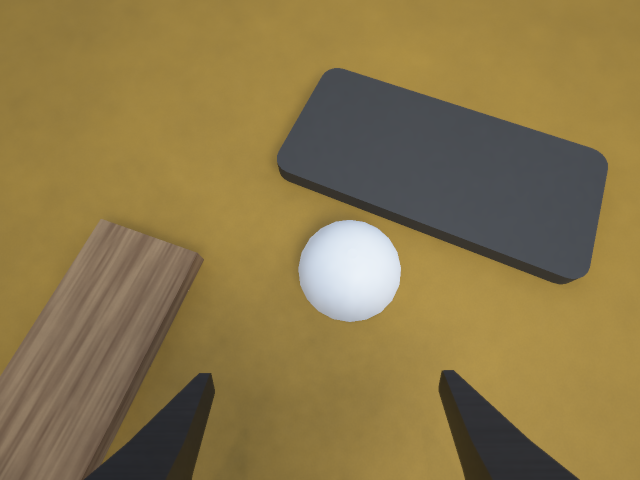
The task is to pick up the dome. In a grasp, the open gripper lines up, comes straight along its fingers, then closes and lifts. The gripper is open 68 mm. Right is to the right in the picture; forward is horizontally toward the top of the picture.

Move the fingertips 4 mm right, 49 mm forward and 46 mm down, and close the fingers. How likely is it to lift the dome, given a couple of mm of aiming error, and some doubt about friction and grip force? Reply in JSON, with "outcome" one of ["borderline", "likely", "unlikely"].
{"outcome": "borderline"}
